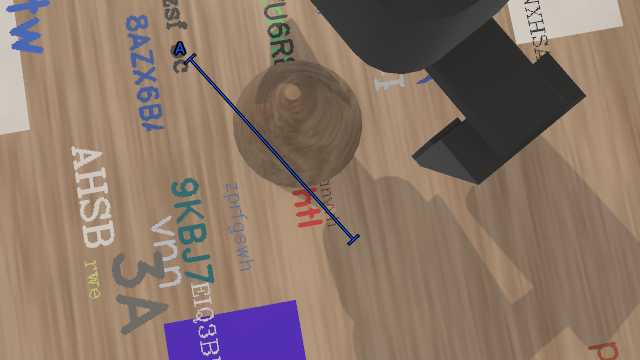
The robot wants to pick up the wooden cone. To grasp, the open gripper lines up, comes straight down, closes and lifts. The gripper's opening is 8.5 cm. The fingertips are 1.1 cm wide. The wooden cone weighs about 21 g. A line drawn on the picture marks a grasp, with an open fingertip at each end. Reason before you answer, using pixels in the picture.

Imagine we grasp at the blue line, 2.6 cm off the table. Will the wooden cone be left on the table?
Open fingertips: (189, 58) and (353, 239)
Way in: clear.
The fingers overlap it by 0.5 cm from their tips.
They only catch its edge, so the first finger pushes it aside.
Answer: Yes.
